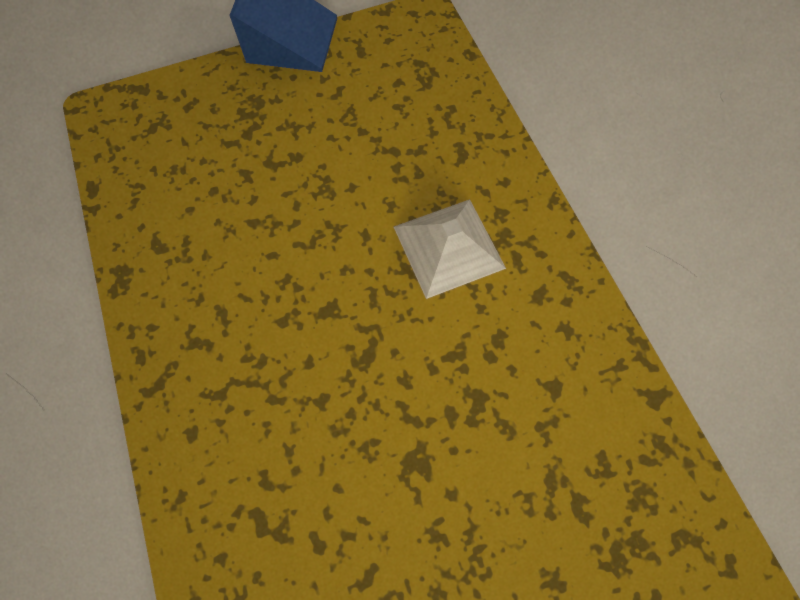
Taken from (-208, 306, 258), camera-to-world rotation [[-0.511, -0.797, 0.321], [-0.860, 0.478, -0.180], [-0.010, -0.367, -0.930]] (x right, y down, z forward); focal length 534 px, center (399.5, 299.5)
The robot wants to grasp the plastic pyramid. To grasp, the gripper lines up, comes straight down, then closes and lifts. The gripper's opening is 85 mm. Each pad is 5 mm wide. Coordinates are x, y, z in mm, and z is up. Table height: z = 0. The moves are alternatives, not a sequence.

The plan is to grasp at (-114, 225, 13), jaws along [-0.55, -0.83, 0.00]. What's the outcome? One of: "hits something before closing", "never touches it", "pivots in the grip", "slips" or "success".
slips

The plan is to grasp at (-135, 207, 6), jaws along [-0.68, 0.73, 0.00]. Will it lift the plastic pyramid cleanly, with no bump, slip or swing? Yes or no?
No

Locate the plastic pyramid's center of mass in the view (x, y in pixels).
(449, 241)
